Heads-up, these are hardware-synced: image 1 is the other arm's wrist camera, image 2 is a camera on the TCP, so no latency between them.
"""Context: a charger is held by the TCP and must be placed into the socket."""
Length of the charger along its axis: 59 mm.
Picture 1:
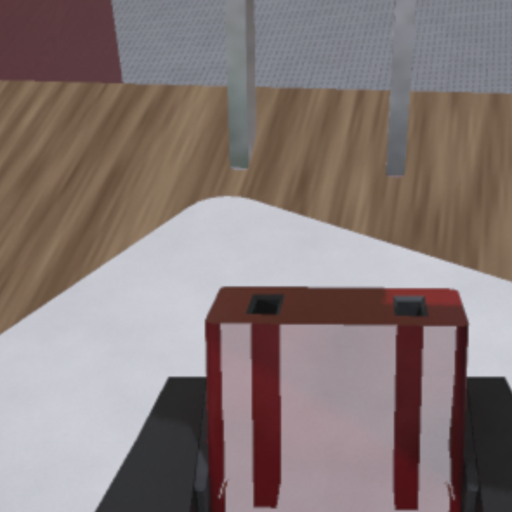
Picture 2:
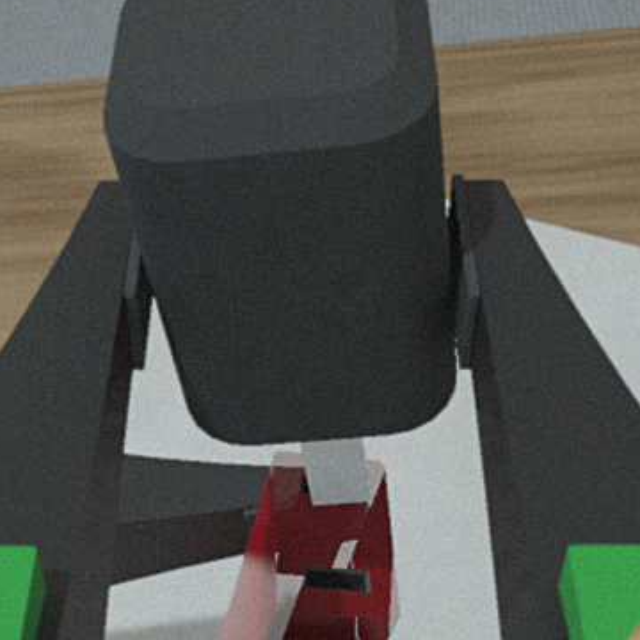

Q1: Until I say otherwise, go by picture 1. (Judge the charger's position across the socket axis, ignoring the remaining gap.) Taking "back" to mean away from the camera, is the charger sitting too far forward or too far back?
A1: too far forward

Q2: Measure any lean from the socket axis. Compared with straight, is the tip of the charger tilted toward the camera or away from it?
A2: The tip is tilted 19° away from the camera.

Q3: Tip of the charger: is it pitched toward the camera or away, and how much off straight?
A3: Away, 19°

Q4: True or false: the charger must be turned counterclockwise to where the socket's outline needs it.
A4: True

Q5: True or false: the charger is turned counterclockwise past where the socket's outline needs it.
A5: False

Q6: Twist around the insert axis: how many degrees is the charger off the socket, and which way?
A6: 2°, clockwise

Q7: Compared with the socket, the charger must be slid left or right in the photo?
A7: Right

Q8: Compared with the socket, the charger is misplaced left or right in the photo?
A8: Left
